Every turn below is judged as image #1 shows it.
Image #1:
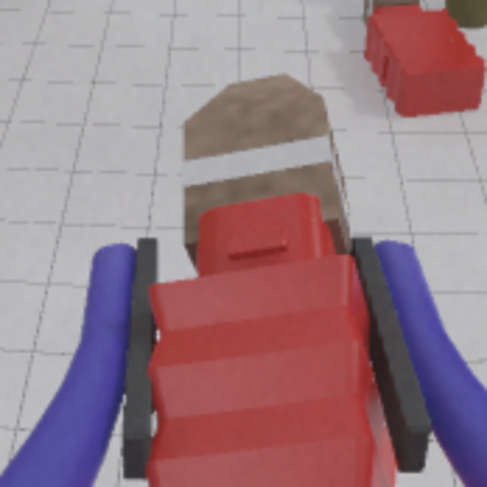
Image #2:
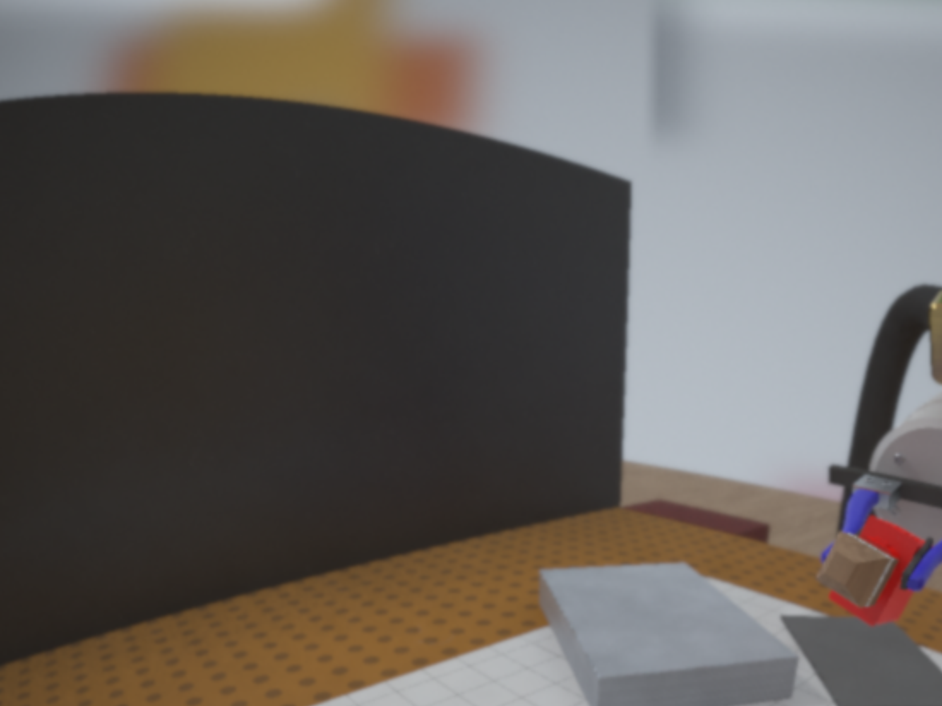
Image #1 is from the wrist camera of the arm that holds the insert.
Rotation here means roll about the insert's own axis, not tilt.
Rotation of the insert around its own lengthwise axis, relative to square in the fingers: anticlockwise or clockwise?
Anticlockwise
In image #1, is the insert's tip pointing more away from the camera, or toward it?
Away
